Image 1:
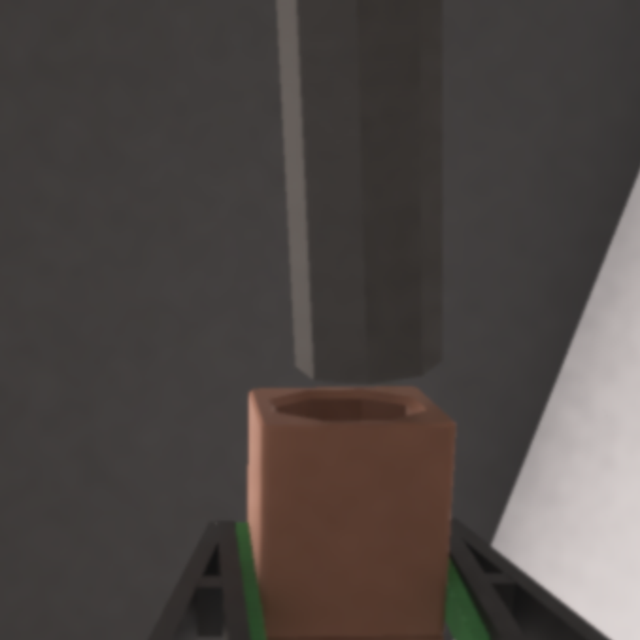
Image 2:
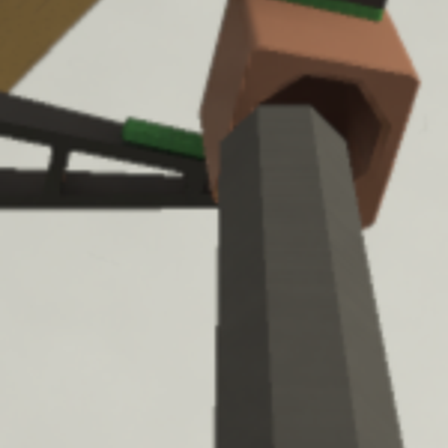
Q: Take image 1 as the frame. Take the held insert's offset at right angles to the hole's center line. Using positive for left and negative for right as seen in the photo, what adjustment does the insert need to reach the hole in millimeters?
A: +2.7 mm
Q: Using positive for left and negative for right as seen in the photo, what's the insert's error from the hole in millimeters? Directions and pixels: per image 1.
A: -2.7 mm
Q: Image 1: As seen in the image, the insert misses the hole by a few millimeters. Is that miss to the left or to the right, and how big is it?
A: To the right, 2.7 mm
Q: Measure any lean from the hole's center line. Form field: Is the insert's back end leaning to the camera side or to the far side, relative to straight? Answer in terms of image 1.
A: The back end leans 7° to the camera side.
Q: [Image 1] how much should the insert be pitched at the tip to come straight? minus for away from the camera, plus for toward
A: +7°
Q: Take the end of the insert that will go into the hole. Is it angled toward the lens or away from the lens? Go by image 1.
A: Away from the lens
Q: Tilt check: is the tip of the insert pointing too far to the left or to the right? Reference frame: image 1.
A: right
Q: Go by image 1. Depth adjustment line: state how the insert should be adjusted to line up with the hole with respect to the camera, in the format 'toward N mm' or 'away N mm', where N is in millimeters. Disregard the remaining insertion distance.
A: away 4.4 mm
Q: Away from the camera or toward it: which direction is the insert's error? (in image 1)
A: Toward the camera.
